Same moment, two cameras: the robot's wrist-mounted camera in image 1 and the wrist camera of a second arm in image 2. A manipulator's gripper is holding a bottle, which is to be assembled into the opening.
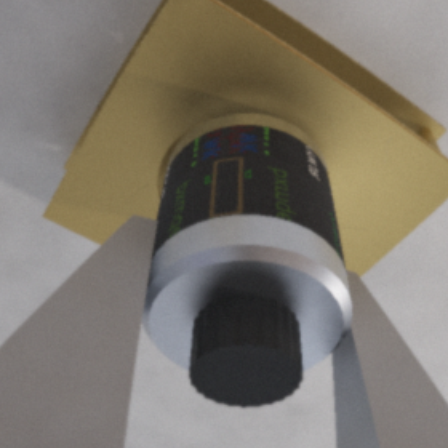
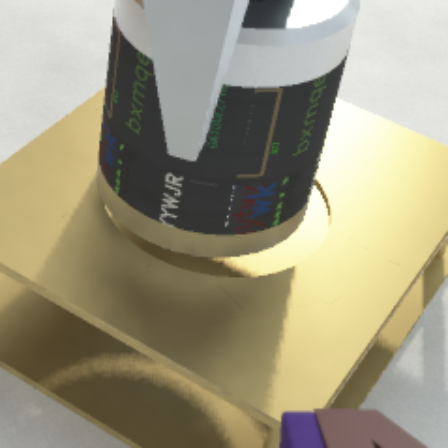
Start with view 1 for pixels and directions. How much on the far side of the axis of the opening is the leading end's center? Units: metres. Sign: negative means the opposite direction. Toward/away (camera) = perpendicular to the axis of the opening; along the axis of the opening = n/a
-0.0032

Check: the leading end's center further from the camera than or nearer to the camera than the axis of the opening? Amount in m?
0.0032 m nearer

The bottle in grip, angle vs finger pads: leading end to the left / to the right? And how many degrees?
0°
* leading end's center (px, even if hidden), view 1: (247, 179)
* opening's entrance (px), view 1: (243, 188)
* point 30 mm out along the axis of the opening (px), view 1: (242, 265)
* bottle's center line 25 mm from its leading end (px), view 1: (246, 241)
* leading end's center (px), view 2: (201, 191)
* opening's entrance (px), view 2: (216, 196)
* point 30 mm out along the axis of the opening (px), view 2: (239, 76)
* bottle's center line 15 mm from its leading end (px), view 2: (211, 134)
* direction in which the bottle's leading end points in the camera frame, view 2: [-0.10, 0.79, 0.61]
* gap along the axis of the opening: 0.0001 m
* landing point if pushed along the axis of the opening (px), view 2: (201, 192)
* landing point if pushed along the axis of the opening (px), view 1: (247, 179)
